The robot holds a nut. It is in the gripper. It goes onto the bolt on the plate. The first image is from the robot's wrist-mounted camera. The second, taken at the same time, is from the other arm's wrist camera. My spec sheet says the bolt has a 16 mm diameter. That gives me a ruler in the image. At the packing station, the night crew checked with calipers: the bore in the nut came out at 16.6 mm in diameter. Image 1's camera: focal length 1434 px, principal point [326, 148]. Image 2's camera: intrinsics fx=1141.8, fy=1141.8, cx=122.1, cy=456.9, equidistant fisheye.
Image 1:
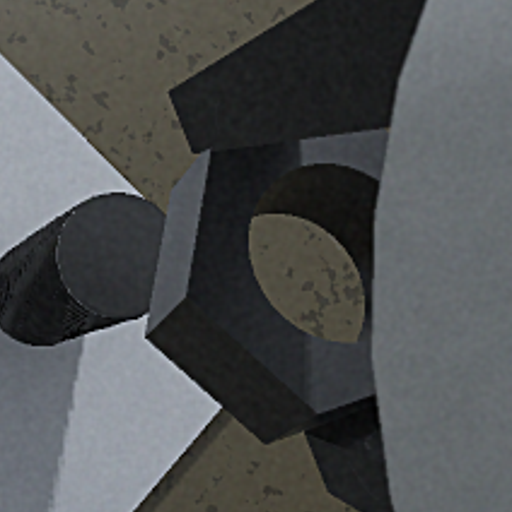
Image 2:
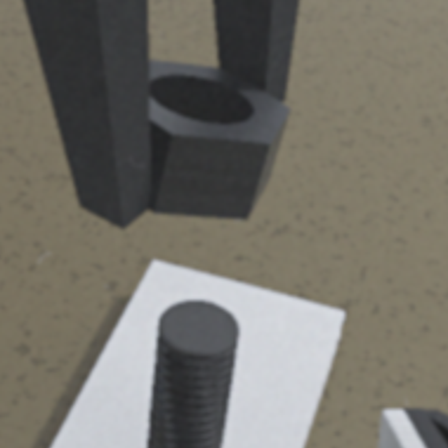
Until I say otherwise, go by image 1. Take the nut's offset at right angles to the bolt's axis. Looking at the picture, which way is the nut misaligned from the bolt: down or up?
Down

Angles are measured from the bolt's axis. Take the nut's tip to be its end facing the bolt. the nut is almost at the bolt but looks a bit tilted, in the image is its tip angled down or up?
its tip is angled down.

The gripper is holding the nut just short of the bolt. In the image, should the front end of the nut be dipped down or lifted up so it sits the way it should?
up

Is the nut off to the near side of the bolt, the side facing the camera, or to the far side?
far

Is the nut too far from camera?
Yes

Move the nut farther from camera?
No
